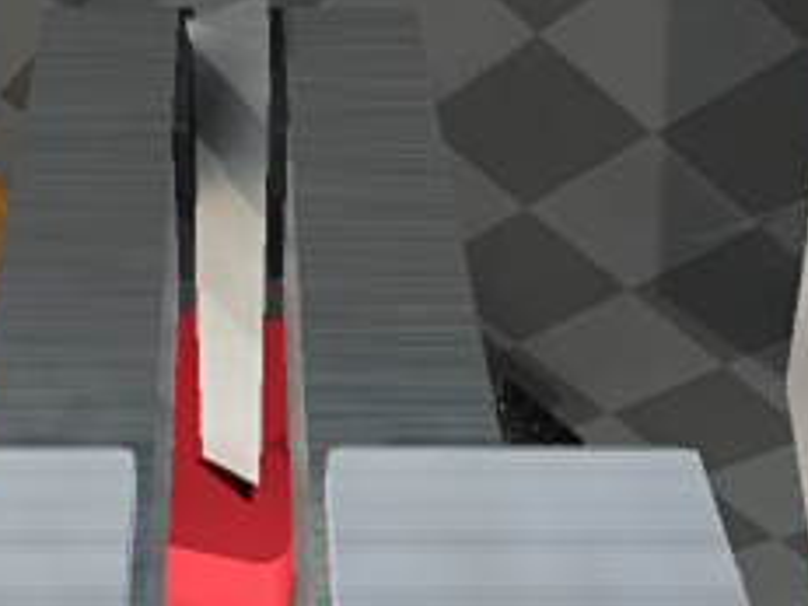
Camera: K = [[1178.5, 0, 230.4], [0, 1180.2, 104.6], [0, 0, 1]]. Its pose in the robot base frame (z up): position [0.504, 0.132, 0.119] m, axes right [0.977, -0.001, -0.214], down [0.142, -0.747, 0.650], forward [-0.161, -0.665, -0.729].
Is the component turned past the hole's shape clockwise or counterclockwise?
counterclockwise
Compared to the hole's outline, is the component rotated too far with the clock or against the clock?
against
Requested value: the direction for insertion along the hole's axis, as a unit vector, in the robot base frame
[0.00, -1.00, 0.00]
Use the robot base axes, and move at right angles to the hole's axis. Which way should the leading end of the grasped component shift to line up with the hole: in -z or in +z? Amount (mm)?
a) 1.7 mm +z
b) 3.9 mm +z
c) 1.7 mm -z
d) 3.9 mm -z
d
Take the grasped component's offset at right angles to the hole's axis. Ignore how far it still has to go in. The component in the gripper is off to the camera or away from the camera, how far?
To the camera, 4.1 mm.
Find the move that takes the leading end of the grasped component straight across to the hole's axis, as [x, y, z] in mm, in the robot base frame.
[-1.2, 0.0, -3.9]
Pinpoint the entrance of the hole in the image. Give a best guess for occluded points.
[236, 467]
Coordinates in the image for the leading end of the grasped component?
[239, 455]
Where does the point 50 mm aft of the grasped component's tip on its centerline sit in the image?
[240, 203]
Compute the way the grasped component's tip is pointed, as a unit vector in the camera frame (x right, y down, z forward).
[0.00, 0.74, 0.67]
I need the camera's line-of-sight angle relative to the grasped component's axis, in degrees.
31°
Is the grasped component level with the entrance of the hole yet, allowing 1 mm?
No
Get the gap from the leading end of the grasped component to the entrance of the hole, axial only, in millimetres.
9.6 mm
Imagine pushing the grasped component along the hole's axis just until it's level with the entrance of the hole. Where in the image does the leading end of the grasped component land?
[239, 493]
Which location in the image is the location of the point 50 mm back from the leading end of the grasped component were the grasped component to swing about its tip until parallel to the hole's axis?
[241, 201]
